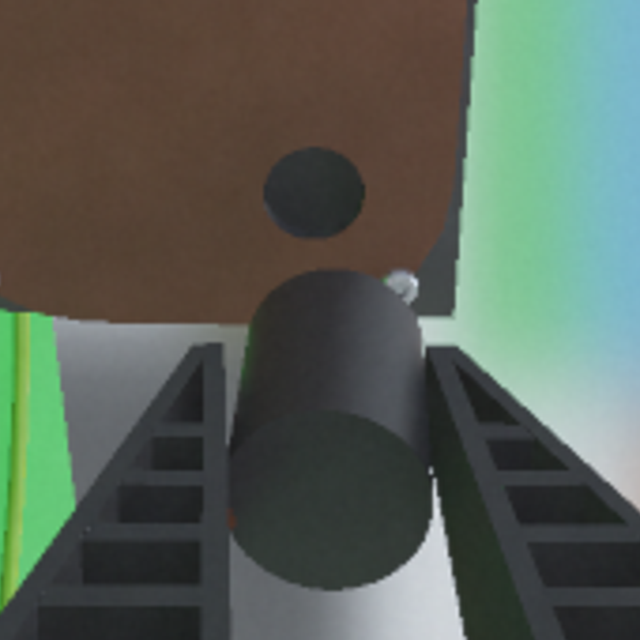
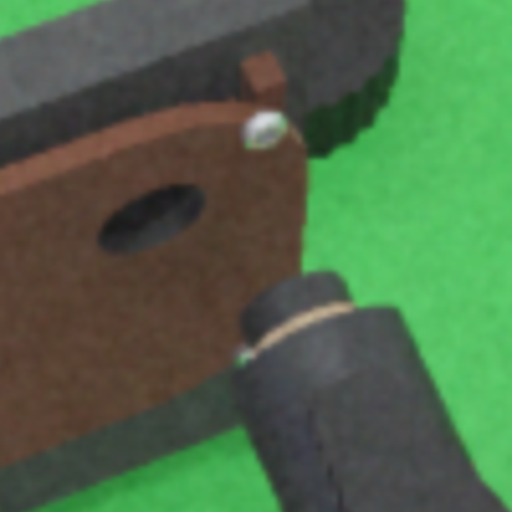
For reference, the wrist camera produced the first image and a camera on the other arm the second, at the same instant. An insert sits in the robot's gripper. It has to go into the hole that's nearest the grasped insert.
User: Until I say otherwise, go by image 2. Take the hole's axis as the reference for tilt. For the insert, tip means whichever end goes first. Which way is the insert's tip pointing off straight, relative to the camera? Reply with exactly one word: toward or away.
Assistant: toward
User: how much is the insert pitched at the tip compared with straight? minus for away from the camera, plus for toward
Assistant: +5°
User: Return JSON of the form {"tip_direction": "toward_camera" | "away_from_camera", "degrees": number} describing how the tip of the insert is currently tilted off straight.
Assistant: {"tip_direction": "toward_camera", "degrees": 5}
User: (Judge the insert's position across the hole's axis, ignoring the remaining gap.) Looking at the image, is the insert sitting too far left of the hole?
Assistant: No
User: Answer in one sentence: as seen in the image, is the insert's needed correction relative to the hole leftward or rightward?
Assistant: Its needed correction is leftward.
